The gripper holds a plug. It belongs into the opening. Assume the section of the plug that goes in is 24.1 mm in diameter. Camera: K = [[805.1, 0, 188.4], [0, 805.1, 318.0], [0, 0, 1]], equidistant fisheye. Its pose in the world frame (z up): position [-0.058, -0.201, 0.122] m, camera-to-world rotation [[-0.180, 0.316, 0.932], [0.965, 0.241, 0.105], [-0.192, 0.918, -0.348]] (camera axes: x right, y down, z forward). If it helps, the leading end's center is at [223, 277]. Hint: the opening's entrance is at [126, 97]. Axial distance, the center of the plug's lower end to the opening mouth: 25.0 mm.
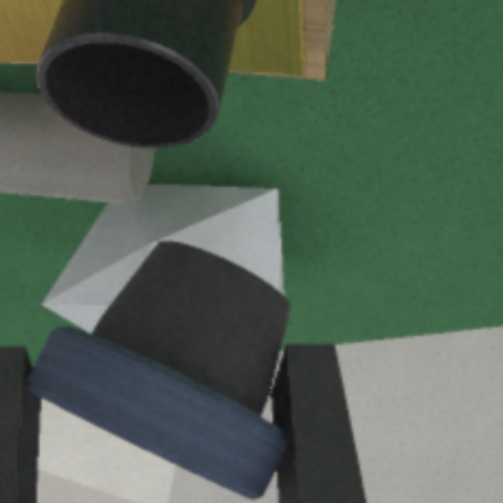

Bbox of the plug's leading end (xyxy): [157, 240, 291, 311]
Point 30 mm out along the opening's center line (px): [74, 281]
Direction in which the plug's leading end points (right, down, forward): [0.43, -0.89, 0.16]
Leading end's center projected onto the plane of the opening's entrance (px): [253, 124]
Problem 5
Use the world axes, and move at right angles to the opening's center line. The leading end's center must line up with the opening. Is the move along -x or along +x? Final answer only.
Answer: +x
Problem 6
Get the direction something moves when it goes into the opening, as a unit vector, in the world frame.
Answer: [0.00, 0.00, -1.00]
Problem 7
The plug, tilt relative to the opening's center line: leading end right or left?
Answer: Right
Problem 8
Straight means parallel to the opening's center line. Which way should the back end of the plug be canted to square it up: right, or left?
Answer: It should be canted right.
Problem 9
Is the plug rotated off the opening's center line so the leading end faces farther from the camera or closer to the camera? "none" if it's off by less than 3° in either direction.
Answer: Closer
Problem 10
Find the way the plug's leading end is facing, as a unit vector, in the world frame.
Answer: [-0.21, 0.22, -0.95]
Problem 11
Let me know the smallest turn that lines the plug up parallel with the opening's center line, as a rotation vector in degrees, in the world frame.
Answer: [-13, -12, 0]
